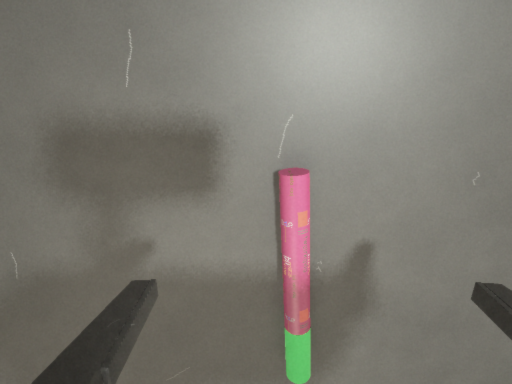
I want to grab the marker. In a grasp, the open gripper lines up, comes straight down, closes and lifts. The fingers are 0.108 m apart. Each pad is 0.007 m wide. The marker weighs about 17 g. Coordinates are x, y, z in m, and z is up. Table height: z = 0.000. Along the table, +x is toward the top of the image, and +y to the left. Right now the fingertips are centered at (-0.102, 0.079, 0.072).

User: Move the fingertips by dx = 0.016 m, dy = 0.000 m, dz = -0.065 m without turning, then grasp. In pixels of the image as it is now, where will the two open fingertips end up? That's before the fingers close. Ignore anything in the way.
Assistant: (193, 185) and (396, 186)

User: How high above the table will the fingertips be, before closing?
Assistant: 0.007 m

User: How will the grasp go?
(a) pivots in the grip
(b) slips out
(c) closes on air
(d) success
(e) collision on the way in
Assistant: d
